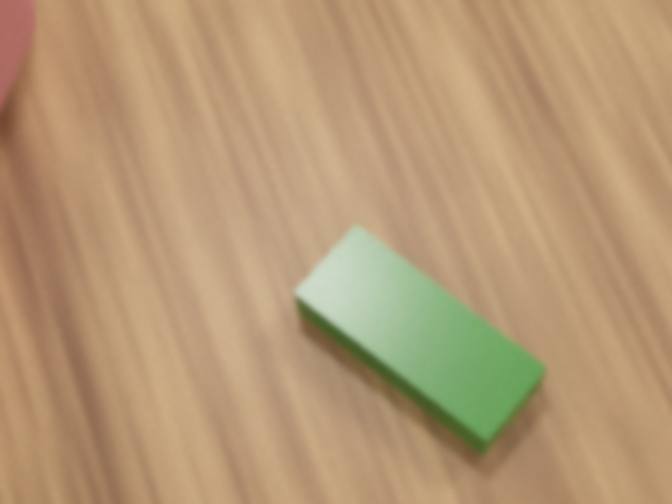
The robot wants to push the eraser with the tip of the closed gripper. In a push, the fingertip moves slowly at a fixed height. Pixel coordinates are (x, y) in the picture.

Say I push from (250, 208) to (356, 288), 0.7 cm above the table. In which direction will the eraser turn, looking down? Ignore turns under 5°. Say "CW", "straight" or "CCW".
straight

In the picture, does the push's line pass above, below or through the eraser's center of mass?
Through it

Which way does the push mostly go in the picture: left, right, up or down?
right
